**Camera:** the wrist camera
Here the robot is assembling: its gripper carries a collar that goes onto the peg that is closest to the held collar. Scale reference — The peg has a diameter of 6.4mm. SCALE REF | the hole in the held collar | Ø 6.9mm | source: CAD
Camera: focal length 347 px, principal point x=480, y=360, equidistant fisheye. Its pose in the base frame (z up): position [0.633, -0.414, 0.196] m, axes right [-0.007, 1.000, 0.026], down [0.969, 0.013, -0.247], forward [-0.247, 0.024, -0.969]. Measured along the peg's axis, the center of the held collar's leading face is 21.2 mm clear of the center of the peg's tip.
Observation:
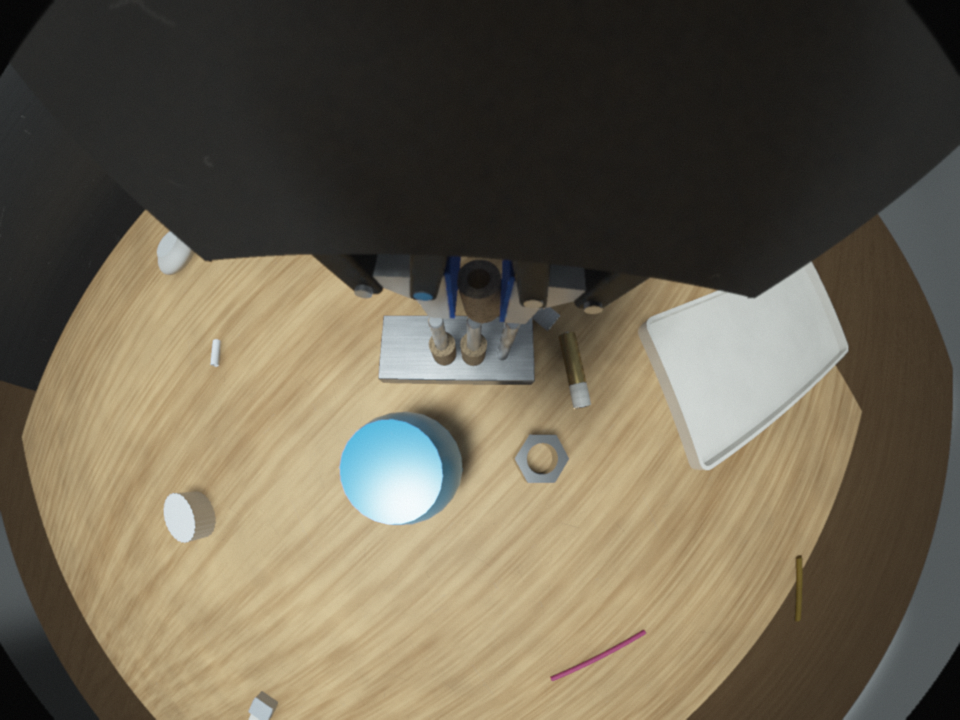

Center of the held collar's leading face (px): x=483, y=305
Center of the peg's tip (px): x=474, y=321
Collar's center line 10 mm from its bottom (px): x=481, y=293
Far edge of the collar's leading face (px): x=484, y=288
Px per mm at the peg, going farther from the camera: 2.3
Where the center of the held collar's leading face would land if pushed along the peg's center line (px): x=481, y=326
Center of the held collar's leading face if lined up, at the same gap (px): x=475, y=299
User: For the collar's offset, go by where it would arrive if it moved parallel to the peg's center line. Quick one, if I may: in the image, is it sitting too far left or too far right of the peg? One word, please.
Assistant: right
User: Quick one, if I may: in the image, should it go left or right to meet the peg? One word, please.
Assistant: left
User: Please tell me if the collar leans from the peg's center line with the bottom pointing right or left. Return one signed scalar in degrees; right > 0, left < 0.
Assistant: 5.8
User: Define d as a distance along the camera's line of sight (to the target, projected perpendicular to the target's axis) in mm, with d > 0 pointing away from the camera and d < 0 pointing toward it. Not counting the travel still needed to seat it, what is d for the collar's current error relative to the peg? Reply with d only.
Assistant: -2.3
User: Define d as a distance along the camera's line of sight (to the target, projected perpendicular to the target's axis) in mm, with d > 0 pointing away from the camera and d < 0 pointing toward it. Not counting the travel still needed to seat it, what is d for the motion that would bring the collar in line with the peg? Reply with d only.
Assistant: 2.3
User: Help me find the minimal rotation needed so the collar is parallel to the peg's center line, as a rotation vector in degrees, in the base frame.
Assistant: [-6, 0, 0]
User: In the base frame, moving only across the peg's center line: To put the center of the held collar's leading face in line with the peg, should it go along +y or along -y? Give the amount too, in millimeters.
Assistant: 2.8 mm -y
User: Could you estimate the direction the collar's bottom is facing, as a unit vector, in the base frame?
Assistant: [0.01, 0.10, -0.99]
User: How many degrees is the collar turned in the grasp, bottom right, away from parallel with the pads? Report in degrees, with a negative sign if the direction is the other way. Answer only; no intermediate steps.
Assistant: 5.8
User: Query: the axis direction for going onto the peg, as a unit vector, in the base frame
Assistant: [0.00, 0.00, -1.00]
